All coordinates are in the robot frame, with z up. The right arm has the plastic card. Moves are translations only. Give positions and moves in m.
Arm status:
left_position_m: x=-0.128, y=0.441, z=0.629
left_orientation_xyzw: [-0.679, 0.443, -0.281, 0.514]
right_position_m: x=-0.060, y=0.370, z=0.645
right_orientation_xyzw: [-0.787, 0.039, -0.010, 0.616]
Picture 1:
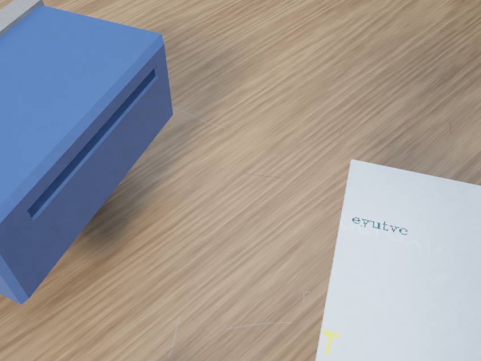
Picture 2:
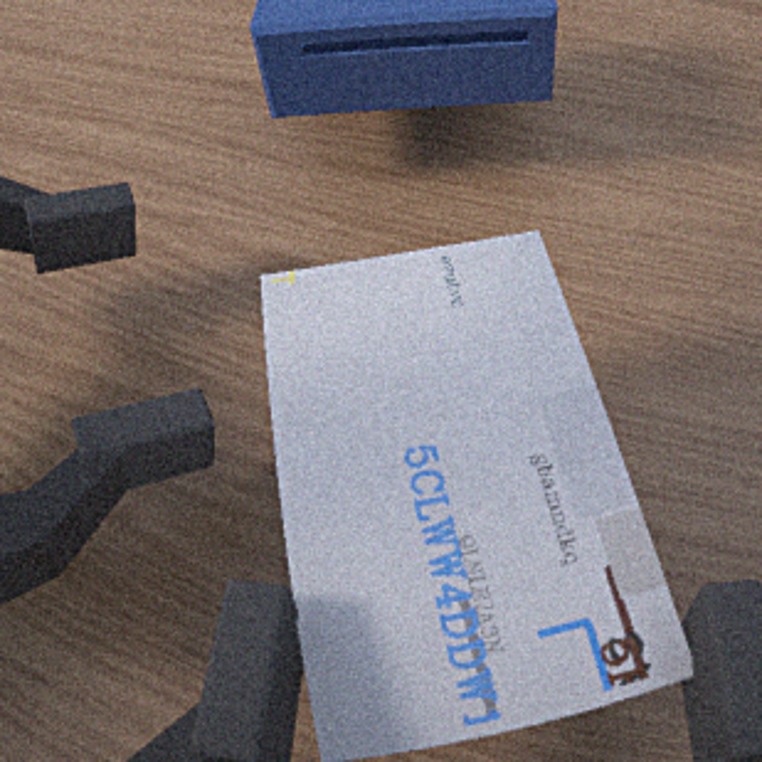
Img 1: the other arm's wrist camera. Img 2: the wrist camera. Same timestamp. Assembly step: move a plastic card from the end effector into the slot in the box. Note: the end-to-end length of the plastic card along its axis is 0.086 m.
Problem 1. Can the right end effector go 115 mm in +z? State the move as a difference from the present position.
x=0.000, y=0.000, z=0.115
